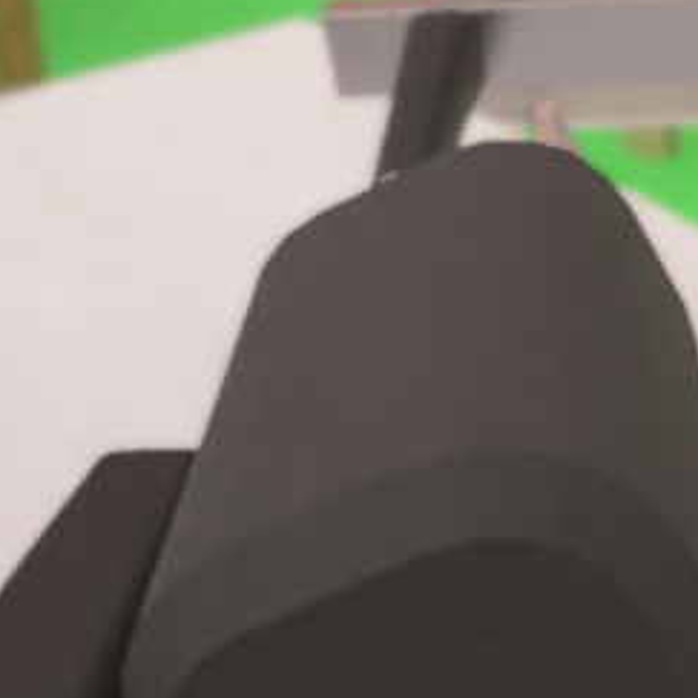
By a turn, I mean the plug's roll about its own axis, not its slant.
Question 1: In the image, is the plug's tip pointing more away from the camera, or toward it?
away

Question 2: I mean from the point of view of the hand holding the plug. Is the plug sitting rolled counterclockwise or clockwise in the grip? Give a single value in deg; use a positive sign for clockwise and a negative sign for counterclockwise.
-27

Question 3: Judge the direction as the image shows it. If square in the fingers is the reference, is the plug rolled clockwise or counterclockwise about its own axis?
counterclockwise

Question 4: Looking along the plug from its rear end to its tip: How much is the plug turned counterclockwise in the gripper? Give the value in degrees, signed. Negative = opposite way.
+27
